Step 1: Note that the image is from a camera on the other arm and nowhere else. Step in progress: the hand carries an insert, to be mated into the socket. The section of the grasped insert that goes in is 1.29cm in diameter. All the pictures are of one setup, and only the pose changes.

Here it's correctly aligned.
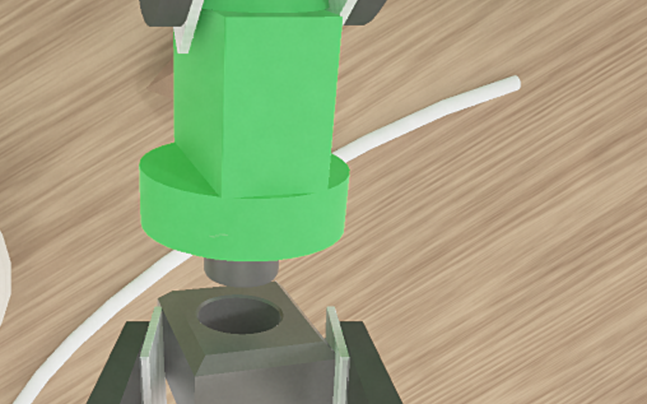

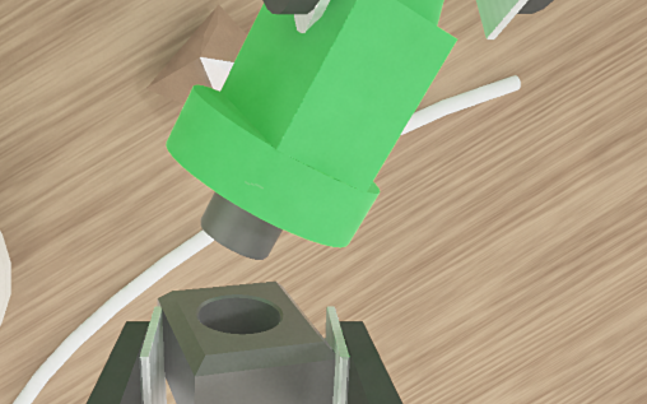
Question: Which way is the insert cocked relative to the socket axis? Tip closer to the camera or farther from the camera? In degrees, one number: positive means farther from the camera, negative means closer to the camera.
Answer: -5
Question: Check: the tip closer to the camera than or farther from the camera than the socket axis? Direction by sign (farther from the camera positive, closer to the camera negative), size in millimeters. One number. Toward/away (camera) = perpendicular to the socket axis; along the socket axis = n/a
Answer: -1
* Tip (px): [232, 240]
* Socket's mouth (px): [239, 313]

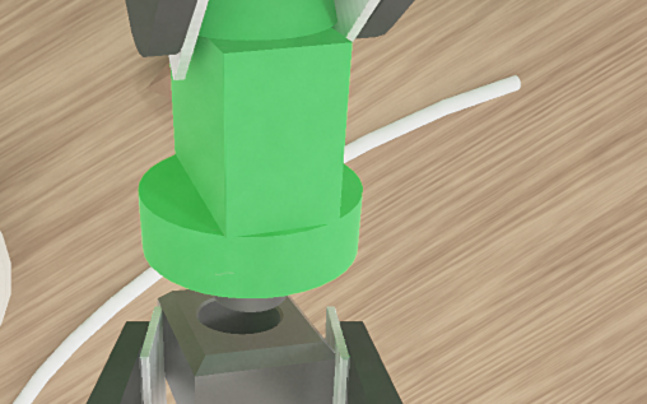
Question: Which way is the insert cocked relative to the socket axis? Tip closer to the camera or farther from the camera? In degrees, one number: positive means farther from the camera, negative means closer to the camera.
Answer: 6
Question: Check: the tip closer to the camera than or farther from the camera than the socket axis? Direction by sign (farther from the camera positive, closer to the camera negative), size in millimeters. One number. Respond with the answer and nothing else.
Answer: -7
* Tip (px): [250, 291]
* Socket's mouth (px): [239, 313]

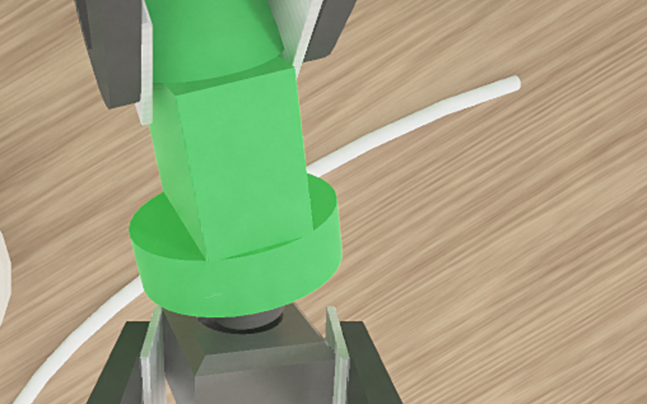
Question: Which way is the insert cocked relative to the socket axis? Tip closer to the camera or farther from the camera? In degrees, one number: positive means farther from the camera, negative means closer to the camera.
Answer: 5
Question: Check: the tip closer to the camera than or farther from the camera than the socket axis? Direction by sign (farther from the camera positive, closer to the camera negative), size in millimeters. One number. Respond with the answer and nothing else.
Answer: -2
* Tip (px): [249, 309]
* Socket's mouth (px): [239, 313]

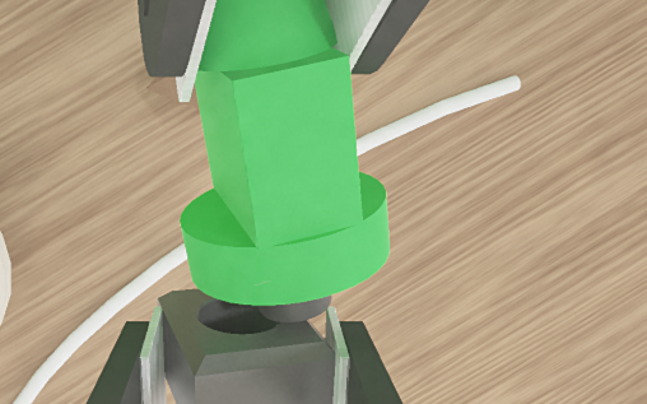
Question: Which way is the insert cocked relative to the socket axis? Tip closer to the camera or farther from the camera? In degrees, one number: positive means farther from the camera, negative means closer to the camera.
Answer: 2
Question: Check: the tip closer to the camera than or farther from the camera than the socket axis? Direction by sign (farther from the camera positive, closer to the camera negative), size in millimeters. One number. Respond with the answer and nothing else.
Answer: 0
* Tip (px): [295, 305]
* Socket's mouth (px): [239, 313]

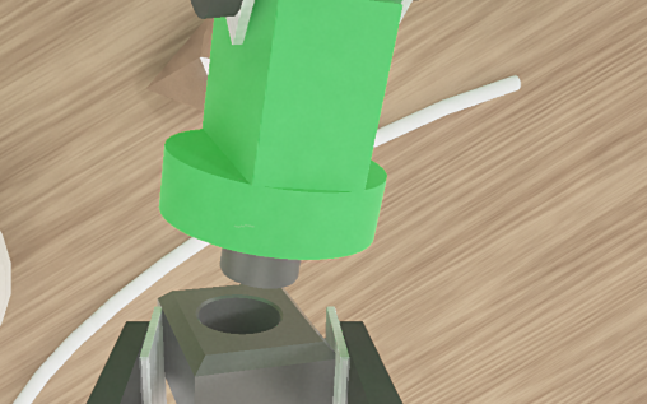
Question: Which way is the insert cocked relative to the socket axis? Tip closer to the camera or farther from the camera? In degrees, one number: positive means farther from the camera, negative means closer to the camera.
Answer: -2
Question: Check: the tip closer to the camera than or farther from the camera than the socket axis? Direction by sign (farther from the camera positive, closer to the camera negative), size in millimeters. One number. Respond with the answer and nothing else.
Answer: -8
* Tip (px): [258, 273]
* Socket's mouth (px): [239, 313]

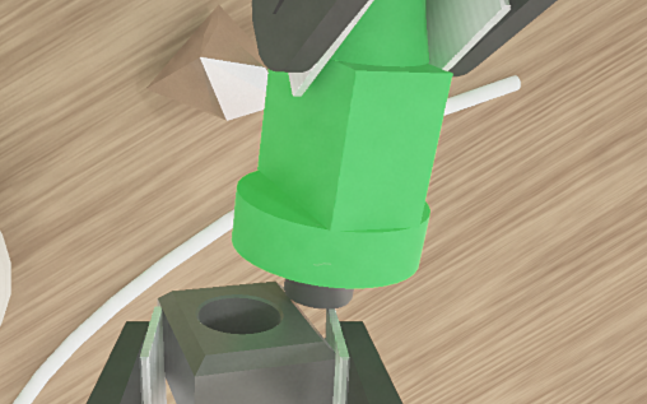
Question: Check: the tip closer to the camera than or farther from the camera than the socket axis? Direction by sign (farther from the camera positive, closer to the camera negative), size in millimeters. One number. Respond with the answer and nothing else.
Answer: 9
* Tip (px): [317, 294]
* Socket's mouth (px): [239, 313]

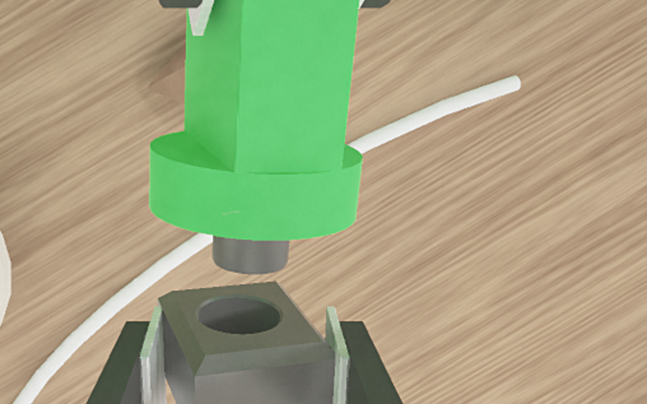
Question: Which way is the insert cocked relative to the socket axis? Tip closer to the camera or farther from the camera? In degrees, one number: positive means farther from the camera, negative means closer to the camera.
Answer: -4
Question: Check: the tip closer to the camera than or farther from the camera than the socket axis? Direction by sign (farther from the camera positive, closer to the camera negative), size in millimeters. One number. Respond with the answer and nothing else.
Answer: -2
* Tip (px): [249, 261]
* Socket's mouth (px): [239, 313]
